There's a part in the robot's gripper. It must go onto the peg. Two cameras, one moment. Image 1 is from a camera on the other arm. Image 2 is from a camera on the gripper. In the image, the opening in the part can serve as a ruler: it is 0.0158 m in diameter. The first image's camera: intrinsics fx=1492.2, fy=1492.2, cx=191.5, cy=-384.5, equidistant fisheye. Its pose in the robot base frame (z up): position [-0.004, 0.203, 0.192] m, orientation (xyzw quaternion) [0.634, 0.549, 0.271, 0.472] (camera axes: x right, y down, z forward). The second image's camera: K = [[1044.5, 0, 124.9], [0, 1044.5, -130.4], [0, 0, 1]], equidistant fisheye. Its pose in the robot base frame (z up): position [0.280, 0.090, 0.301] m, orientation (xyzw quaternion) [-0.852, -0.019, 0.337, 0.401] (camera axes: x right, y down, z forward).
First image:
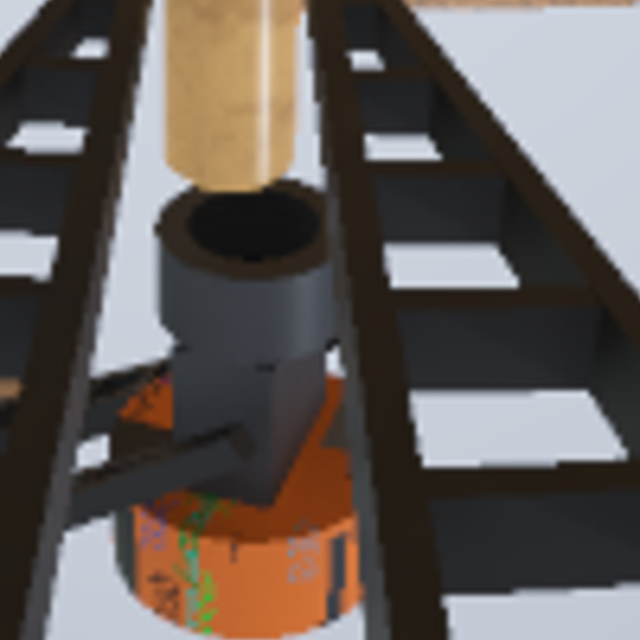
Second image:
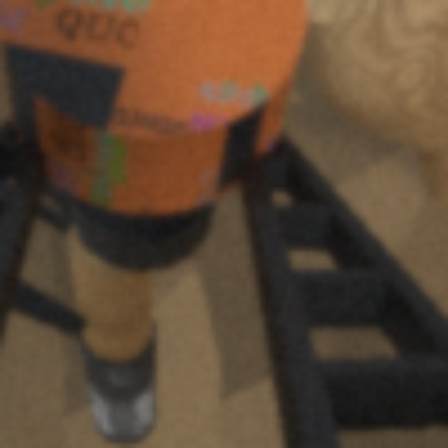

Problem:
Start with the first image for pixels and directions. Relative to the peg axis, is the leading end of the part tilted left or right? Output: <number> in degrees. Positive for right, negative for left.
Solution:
-1
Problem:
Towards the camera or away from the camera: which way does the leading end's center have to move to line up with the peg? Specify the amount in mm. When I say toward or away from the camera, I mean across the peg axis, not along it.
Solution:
5 mm towards
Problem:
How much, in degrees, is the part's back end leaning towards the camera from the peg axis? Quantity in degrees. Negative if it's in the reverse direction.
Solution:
-1
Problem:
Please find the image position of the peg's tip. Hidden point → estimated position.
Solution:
(229, 169)
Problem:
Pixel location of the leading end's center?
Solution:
(253, 223)
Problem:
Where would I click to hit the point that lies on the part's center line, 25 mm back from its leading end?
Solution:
(252, 382)
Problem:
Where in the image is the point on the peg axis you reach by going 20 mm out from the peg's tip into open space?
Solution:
(227, 310)
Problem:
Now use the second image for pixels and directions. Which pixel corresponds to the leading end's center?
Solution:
(142, 208)
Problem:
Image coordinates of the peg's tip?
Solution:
(110, 233)
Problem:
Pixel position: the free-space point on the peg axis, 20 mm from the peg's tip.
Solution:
(106, 180)
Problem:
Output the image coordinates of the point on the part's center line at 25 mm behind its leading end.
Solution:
(146, 131)
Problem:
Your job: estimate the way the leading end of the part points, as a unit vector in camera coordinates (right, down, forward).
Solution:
[-0.01, 0.71, 0.71]
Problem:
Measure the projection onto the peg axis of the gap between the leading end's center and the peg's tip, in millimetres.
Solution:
10
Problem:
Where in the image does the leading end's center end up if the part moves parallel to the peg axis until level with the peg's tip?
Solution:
(142, 234)
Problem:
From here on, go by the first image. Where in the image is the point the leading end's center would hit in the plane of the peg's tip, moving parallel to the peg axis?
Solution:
(255, 149)
